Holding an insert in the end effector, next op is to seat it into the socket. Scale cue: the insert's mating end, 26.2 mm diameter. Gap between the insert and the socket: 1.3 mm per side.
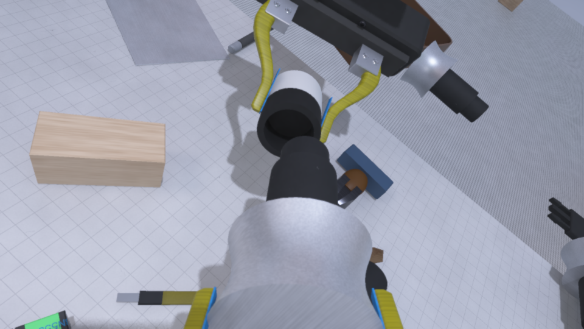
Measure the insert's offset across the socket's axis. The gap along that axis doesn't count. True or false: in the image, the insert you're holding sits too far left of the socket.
False
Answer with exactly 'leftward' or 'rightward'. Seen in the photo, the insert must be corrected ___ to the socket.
leftward
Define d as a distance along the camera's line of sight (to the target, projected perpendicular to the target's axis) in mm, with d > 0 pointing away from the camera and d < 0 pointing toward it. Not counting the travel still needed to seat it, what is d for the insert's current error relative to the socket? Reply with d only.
3.3
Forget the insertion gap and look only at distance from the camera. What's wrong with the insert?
Too far from the camera.
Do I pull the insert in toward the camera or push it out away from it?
Pull it in toward the camera, 3.3 mm.
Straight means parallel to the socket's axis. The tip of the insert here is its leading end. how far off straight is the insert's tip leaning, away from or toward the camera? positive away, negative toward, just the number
-4°
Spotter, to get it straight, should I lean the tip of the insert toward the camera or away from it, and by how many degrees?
Away from the camera, 4°
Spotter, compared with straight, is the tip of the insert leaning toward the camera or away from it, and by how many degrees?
Toward the camera, 4°
